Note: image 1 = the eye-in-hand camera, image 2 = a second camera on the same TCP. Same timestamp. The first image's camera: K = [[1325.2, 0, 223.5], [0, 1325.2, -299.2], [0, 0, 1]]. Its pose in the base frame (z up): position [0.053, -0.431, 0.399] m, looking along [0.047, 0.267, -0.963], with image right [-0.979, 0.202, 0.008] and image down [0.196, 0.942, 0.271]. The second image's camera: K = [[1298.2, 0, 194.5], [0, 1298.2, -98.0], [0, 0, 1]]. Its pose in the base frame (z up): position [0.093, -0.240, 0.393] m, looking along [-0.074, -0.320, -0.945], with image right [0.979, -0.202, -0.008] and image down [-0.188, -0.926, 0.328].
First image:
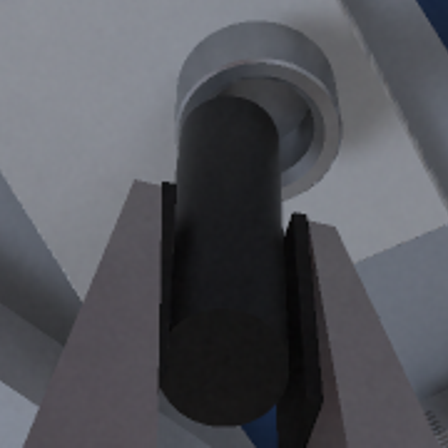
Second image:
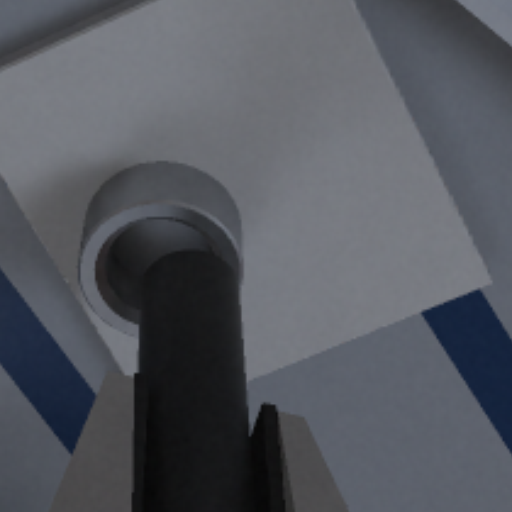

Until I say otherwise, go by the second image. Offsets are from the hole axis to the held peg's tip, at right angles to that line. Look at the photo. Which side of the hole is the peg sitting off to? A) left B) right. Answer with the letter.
B
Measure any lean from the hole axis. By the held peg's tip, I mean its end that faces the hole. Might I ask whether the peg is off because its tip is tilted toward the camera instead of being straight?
Yes
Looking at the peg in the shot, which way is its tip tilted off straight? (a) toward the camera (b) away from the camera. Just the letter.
a
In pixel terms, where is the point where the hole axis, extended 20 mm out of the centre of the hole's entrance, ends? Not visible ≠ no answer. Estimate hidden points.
[154, 380]
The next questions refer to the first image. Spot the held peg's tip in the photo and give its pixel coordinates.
[229, 142]
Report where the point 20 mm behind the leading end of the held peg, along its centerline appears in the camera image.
[226, 235]
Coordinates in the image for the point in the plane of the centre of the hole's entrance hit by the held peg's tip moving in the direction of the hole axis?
[228, 130]
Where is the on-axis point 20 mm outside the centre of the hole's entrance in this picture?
[264, 239]
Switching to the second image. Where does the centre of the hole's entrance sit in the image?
[160, 273]
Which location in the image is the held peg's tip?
[189, 289]
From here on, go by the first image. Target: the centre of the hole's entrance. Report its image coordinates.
[258, 134]
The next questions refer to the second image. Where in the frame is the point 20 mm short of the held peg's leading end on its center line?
[192, 412]
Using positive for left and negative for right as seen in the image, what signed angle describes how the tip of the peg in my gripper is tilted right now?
2°
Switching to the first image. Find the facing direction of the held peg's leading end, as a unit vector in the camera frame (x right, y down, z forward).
[0.02, -0.18, 0.98]
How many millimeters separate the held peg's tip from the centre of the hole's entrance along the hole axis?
2 mm
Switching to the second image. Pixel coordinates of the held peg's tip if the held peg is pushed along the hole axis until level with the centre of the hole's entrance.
[190, 277]
